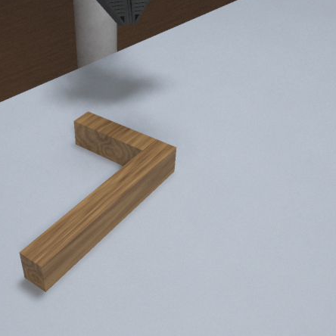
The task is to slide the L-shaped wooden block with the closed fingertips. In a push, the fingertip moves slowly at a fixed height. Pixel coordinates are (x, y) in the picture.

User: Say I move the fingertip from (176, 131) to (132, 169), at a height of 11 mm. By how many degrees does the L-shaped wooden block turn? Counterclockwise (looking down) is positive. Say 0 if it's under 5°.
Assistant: 0
